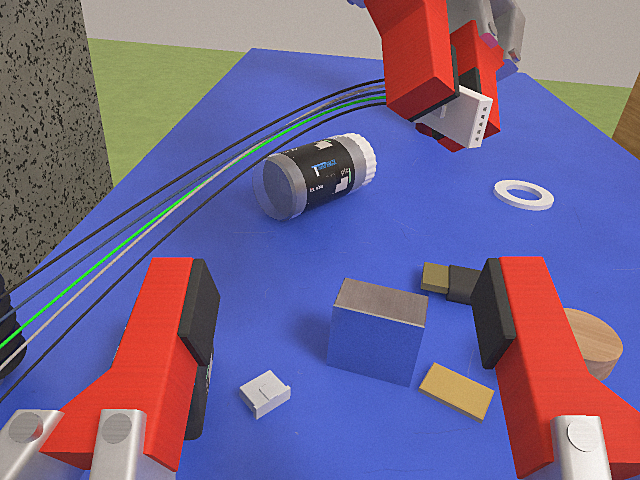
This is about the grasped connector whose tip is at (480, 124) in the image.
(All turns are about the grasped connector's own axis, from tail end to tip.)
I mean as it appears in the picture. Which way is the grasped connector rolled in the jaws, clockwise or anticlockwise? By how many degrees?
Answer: 31° anticlockwise
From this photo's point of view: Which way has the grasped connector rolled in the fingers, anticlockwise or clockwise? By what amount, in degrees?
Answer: 31° anticlockwise
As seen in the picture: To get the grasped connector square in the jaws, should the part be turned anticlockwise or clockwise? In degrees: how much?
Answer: 31° clockwise
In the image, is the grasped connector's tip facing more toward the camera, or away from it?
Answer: Toward
